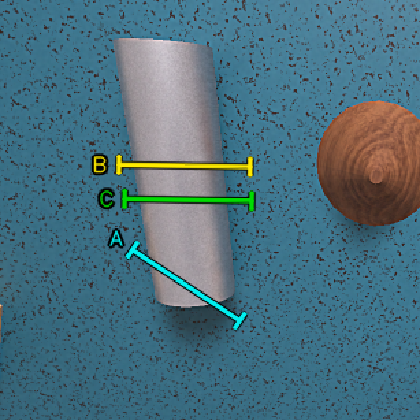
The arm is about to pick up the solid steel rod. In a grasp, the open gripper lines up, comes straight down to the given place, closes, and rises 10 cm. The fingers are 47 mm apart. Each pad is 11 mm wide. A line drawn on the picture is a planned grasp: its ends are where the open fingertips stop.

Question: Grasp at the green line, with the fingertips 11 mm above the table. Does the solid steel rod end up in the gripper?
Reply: Yes
